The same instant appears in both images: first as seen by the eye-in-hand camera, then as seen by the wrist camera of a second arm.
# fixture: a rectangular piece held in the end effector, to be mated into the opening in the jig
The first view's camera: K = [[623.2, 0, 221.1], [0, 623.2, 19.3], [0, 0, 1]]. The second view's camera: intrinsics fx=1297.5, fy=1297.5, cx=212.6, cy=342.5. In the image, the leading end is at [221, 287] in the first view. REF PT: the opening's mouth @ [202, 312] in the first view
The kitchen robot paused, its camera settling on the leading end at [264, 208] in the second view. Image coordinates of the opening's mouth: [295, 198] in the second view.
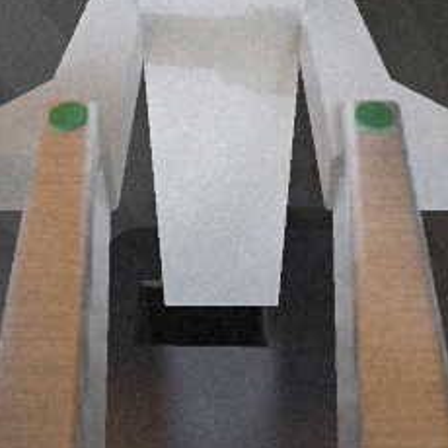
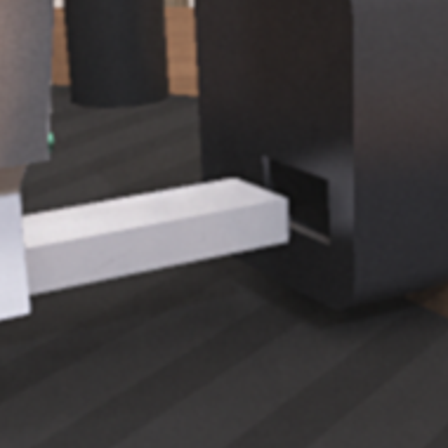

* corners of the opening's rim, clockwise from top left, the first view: [144, 284], [262, 285], [264, 343], [137, 341]
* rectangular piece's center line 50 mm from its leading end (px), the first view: [221, 131]
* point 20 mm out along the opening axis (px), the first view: [200, 260]
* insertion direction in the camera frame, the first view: [0.00, 0.83, 0.56]
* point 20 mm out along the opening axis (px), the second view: [225, 212]
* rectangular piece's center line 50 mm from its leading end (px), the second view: [79, 243]
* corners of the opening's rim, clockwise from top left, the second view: [265, 159], [326, 182], [327, 240], [266, 213]
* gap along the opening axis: 6 mm
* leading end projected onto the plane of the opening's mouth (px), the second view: [286, 204]
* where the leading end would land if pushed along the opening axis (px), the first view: [221, 303]
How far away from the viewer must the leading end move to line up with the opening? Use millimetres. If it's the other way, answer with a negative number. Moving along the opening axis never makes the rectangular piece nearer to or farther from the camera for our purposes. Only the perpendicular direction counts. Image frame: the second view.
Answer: -5
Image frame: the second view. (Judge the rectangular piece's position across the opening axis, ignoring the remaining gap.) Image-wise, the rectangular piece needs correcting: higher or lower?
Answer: Higher
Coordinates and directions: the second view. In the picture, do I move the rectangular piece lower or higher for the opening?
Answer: Move it higher in the picture.
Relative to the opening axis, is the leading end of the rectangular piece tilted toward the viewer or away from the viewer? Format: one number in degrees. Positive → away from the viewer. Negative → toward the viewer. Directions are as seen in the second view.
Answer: 0.0
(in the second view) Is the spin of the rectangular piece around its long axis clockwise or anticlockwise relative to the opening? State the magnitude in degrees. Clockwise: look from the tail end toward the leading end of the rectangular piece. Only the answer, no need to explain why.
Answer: anticlockwise, 0.8°
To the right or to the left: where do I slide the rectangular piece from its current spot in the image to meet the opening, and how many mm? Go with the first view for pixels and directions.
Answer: To the left, 5 mm
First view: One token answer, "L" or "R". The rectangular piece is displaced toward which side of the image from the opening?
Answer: R
